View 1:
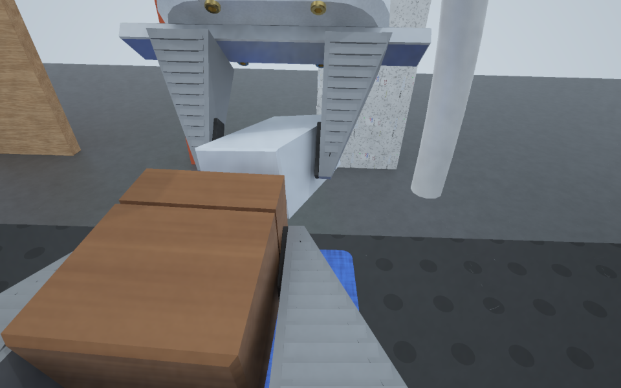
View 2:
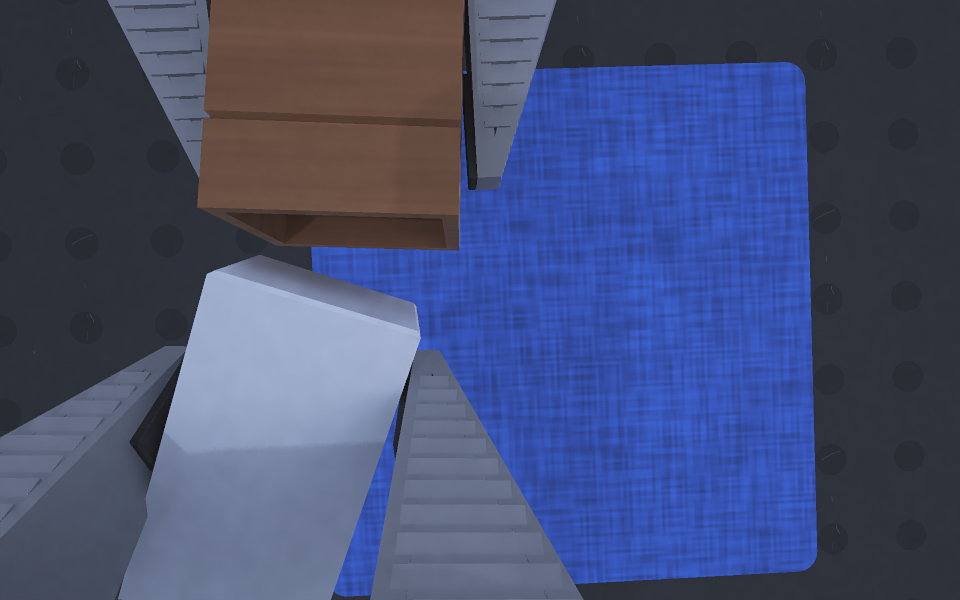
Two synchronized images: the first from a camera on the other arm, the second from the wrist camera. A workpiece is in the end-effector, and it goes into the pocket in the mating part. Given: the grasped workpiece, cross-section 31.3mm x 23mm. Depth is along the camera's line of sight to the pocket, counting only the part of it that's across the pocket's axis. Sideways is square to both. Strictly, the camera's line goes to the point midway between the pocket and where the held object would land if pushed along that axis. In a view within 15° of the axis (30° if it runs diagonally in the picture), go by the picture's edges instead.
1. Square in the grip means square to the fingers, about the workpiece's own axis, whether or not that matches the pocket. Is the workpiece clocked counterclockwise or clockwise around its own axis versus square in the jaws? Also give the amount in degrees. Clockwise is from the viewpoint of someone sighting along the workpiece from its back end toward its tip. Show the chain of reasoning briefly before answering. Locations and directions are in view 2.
Across its tip, its midline runs from (240, 261) to (415, 315)
Square in the fingers, that would run from (245, 260) to (415, 317)
So it's rolled about 8° clockwise
Final answer: Clockwise, 8 degrees
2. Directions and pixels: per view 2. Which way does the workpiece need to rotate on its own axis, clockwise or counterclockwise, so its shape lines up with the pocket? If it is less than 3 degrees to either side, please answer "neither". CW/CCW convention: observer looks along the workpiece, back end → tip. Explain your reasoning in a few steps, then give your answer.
Across its tip, its midline runs from (240, 261) to (415, 315)
Matched to the pocket, that would run from (246, 260) to (414, 318)
So it's rolled about 10° clockwise
Final answer: Counterclockwise
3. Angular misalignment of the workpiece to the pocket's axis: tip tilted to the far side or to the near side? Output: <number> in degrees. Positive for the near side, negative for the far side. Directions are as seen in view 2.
+17
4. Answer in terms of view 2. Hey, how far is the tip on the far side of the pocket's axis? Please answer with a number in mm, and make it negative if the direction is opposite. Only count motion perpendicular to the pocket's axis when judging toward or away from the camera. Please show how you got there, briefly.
View 2: tip at (331, 289), pocket at (352, 233)
View 1: tip at (240, 183), pocket at (224, 212)
Let g be the gap along the axis, d the offset away from view 2's camera, and s the offset to the right in view 2
s ≈ -3.1 mm
In view 2 it looks 9.8 mm out along the axis: 0.98 g + 0.2 d = 9.8
In view 1 it looks 10.2 mm out along the axis: 0.73 g - 0.51 d - 0.45 s = 10.2
Solving: g = 10.5 mm, d = -2.3 mm
Final answer: -2.3
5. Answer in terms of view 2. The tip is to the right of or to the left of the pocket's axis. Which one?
Left
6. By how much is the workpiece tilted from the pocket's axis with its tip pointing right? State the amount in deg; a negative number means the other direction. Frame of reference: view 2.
+14
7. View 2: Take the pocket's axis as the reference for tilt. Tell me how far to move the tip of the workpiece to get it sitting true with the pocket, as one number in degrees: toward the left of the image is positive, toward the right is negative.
14°
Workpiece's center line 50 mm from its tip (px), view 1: (303, 142)
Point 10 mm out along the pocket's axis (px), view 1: (233, 191)
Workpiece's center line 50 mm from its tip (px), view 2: (252, 542)
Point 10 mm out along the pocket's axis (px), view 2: (350, 288)
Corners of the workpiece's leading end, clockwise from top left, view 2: (215, 270), (259, 254), (414, 303), (417, 330)
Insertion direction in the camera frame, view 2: [0.02, -1.00, 0.08]
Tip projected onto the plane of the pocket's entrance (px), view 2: (334, 228)
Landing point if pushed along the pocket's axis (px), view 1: (230, 205)
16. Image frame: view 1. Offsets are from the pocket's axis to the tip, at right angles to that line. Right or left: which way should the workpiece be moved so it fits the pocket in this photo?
left
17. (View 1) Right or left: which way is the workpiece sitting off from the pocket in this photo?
right
